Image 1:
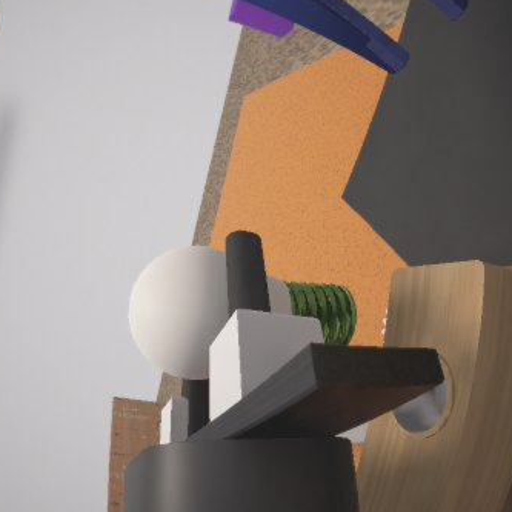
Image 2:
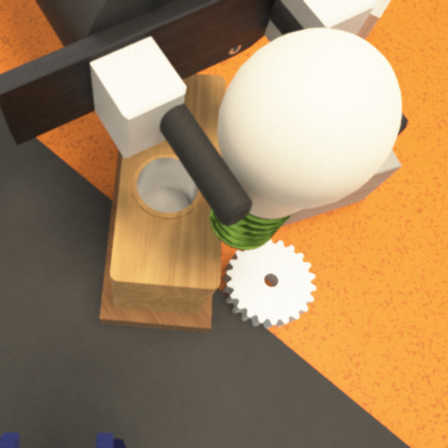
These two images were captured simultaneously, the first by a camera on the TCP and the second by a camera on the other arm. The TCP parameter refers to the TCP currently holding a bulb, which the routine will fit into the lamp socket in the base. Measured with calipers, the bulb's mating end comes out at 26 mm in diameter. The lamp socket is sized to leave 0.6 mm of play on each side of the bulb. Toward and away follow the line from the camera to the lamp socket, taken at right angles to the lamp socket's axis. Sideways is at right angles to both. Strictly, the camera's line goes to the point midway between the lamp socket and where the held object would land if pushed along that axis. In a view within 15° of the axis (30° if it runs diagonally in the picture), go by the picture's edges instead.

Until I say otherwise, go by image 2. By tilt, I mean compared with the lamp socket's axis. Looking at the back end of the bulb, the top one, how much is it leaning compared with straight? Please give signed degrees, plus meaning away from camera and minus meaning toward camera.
+5°

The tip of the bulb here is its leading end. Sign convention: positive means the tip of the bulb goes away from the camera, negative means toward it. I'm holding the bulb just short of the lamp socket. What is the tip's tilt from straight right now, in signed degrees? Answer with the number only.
-5

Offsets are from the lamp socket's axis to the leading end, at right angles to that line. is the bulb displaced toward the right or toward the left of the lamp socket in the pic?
toward the right

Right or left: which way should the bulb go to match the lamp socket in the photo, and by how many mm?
Left, 33.2 mm

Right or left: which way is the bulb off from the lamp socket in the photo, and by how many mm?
Right, 33.2 mm

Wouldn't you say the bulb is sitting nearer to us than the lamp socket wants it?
Yes
